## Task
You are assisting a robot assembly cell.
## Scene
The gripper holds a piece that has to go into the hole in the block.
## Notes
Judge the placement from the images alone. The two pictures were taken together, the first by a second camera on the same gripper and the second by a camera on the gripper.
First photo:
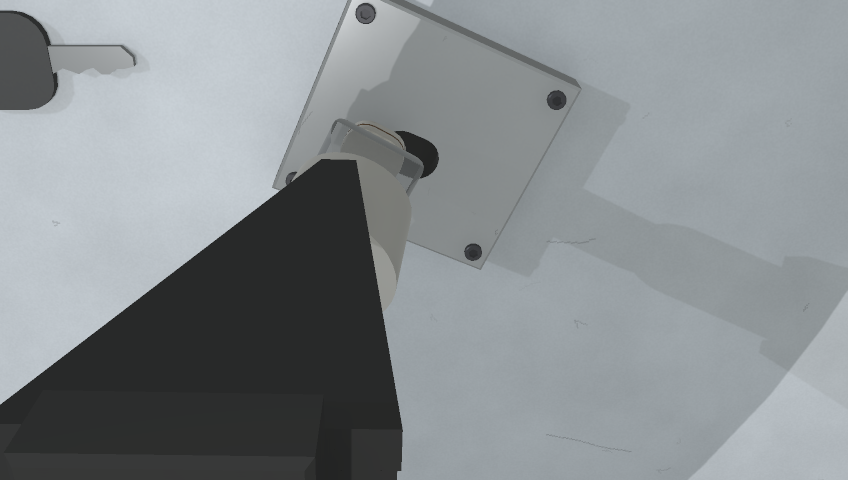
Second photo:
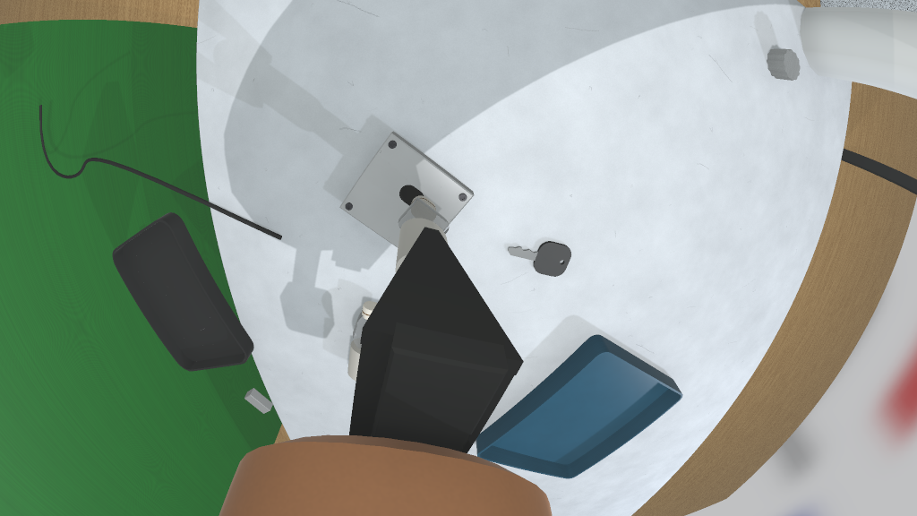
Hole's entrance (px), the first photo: (408, 155)
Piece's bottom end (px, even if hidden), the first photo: (376, 145)
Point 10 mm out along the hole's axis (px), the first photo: (409, 168)
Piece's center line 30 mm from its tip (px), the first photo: (361, 179)
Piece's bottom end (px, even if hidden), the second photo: (423, 206)
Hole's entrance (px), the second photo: (411, 196)
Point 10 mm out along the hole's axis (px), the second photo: (410, 200)
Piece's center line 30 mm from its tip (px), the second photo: (423, 226)
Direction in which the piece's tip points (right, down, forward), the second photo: [-0.09, -0.53, 0.84]
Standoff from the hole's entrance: 3 mm
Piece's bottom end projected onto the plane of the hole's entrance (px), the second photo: (423, 204)
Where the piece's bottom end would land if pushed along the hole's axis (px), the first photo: (376, 141)

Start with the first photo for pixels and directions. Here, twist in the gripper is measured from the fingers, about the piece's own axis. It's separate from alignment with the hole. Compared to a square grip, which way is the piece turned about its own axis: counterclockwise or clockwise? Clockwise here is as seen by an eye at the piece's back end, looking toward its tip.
Clockwise

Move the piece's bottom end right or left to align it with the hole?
Right

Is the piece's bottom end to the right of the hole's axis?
No

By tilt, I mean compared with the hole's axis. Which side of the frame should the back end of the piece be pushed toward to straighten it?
Right

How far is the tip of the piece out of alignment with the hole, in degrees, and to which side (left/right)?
5.3 degrees, right

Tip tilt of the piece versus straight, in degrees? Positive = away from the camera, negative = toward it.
+3.7°

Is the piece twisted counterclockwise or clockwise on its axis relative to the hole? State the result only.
Clockwise

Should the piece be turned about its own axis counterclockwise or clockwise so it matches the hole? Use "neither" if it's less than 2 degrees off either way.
Counterclockwise

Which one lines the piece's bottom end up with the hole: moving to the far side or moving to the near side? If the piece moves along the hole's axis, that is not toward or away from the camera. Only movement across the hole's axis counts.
Far side
